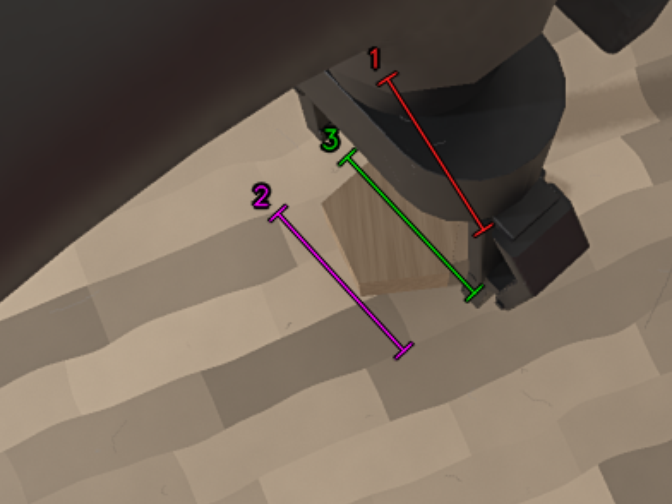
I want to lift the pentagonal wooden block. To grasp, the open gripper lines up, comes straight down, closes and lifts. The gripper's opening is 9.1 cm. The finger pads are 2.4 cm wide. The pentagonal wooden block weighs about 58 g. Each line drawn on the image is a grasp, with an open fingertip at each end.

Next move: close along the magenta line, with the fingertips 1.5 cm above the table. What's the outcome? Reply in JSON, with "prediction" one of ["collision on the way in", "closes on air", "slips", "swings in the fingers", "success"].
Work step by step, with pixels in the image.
Open fingertips: (277, 213) and (403, 350)
Way in: clear.
The fingers overlap it by 1.6 cm from their tips.
They meet a corner or a slope.
That's too steep for friction to hold.
Answer: {"prediction": "slips"}
